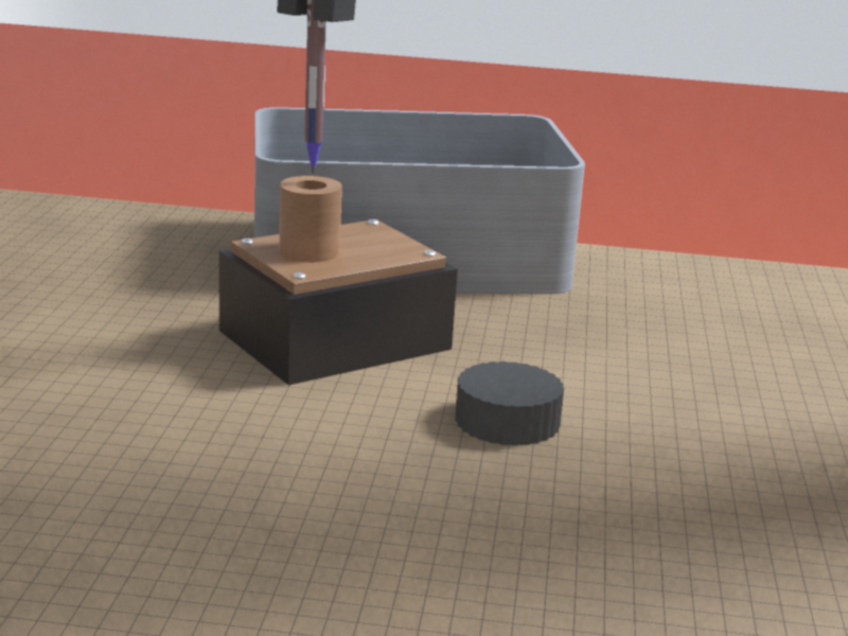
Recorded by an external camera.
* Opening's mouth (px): (311, 184)
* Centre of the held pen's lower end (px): (312, 173)
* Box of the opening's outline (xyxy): [294, 180, 327, 189]
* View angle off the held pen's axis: 74°
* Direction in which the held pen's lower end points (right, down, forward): [-0.05, 0.93, 0.38]
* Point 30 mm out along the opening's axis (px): (312, 120)
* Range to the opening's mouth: 62.9 cm
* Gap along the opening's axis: 4.6 mm
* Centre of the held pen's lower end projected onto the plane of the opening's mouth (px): (312, 183)
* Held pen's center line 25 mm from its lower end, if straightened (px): (314, 119)
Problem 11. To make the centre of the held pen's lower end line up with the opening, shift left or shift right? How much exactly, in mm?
0.7 mm left
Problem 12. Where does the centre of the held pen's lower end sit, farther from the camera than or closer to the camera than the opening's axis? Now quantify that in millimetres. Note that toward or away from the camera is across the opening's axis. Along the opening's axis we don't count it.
2.6 mm farther
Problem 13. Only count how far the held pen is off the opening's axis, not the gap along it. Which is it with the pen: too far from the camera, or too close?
Too far from the camera, 2.6 mm.
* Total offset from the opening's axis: 2.7 mm
